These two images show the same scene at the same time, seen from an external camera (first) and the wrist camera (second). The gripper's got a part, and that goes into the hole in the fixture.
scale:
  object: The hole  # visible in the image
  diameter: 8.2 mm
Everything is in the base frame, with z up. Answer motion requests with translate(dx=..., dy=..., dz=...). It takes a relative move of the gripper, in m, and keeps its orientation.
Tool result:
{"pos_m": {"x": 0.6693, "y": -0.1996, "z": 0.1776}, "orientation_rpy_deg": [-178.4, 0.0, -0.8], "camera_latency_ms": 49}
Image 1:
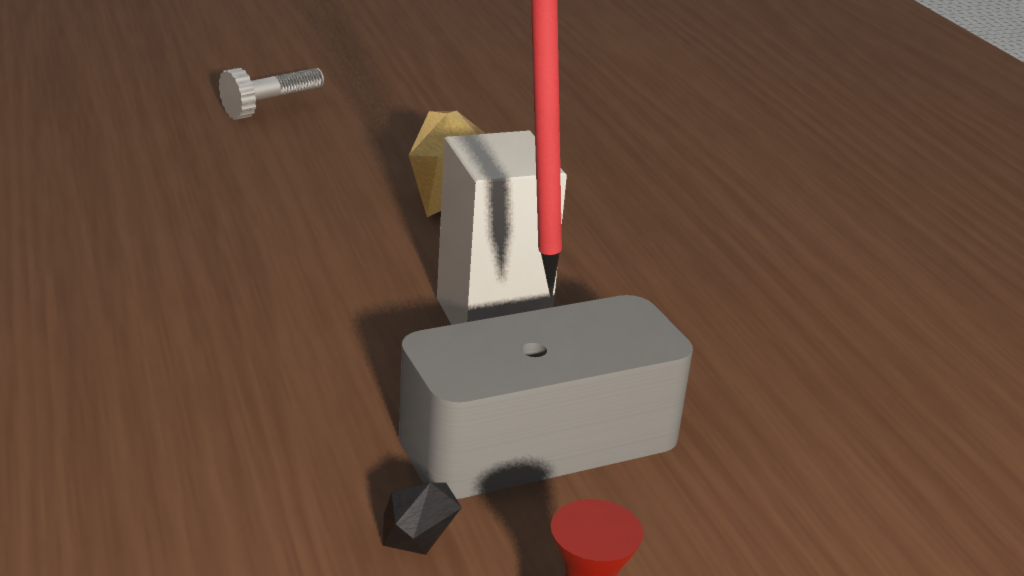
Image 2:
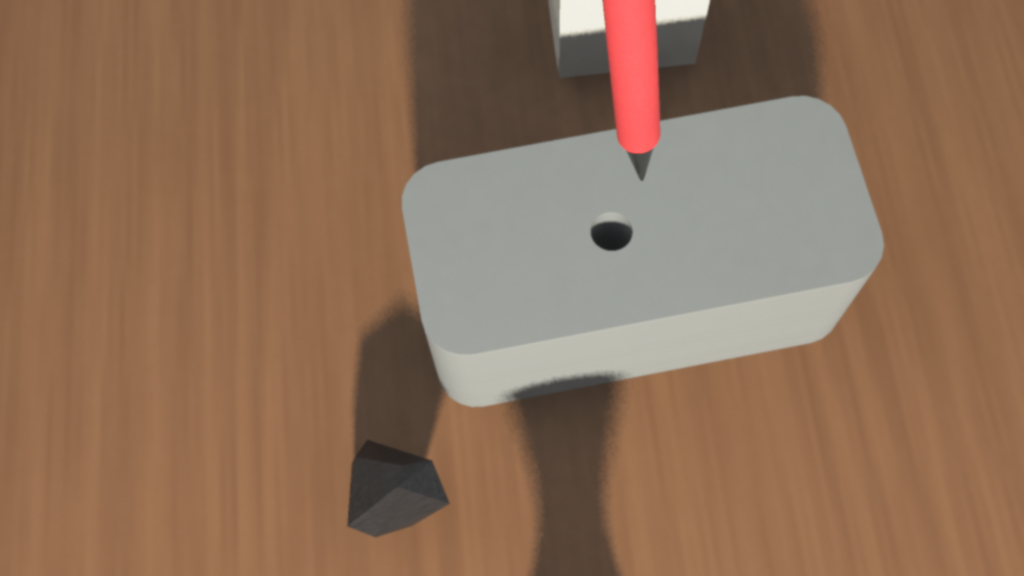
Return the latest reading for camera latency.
49 ms
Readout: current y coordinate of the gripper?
-0.1996
